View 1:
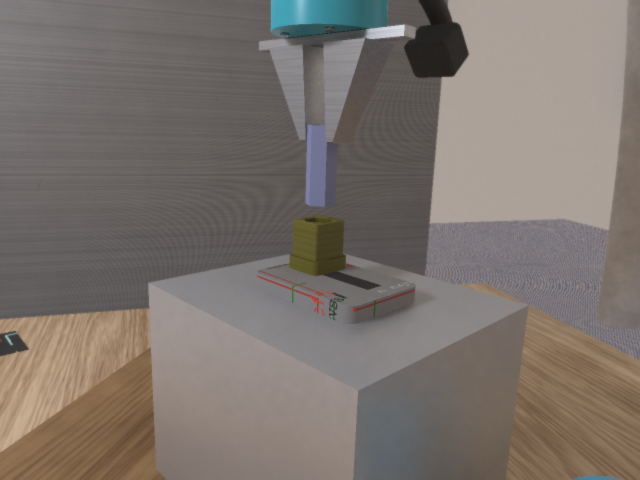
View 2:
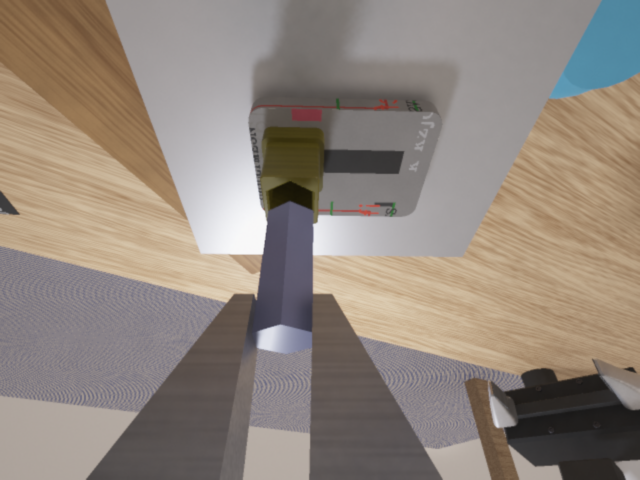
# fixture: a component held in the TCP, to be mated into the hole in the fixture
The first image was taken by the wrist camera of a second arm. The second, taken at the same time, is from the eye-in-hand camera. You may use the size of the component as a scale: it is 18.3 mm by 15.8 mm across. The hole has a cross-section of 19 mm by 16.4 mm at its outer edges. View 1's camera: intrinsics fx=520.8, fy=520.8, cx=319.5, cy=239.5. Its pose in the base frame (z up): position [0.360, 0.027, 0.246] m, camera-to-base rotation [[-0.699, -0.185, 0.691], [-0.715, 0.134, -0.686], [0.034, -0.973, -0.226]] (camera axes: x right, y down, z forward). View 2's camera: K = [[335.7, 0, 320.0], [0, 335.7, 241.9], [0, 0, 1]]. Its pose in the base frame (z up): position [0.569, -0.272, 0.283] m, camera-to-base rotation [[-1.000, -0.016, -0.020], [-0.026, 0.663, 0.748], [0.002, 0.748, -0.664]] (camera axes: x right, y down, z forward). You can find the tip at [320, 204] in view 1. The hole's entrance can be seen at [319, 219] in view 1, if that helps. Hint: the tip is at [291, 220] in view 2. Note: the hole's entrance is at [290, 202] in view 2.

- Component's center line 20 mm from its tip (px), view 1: [321, 170]
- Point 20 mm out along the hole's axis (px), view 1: [320, 186]
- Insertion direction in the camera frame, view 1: [-0.03, 0.97, 0.23]
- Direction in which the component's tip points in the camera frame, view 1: [-0.03, 0.97, 0.24]
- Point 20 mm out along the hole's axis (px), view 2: [287, 241]
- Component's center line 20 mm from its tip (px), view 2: [288, 264]
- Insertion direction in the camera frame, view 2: [0.00, -0.75, 0.66]
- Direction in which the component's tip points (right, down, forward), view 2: [-0.01, -0.76, 0.65]
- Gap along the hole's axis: 9 mm
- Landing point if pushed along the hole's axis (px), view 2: [292, 202]
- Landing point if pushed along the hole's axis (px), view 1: [319, 219]
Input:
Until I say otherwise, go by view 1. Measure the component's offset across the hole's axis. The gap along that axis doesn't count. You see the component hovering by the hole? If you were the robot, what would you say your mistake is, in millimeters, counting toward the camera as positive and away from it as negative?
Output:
+1 mm
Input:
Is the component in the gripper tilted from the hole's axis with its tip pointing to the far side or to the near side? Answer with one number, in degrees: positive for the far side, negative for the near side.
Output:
1
